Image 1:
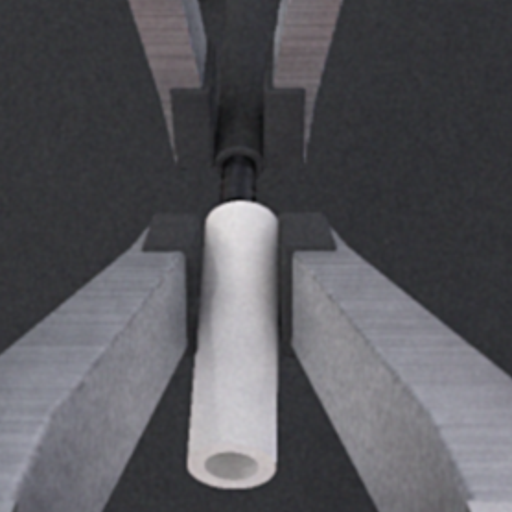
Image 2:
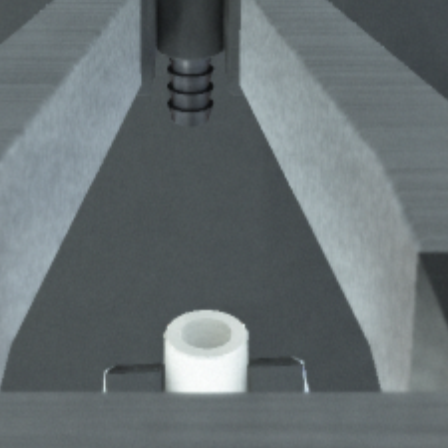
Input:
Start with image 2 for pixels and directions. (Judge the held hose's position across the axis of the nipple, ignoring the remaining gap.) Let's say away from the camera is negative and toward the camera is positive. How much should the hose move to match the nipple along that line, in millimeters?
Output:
-22.4 mm
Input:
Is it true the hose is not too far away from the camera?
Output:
Yes
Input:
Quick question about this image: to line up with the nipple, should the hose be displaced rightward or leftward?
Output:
It should be displaced leftward.
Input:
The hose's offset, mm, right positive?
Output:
2.6 mm
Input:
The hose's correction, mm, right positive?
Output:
-2.6 mm
